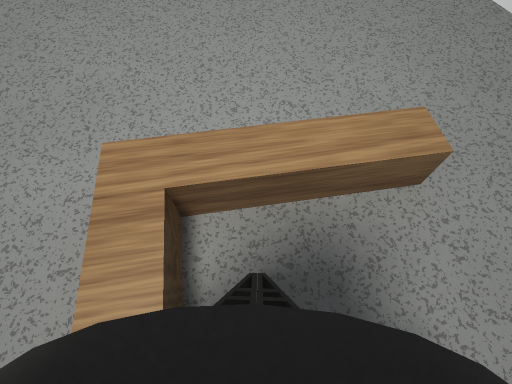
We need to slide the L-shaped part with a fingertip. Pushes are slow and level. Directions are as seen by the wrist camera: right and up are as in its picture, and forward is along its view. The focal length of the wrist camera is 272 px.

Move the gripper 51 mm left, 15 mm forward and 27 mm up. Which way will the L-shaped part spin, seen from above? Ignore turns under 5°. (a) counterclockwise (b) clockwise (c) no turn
b
